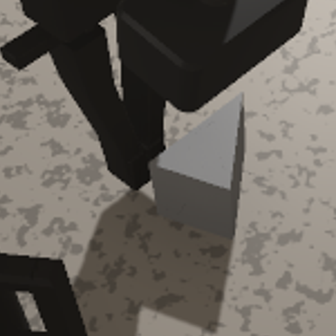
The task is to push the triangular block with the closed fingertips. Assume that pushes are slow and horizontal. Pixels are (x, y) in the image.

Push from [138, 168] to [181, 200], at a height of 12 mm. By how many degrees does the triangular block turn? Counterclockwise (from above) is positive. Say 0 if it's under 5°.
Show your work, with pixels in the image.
In the image, it goes mostly right.
The center of mass is at [210, 173]. Projected to the push's height, it's at [211, 181].
The push's line passes below the center of mass.
Pushing right, below the center of mass, turns it counterclockwise.
Answer: 36
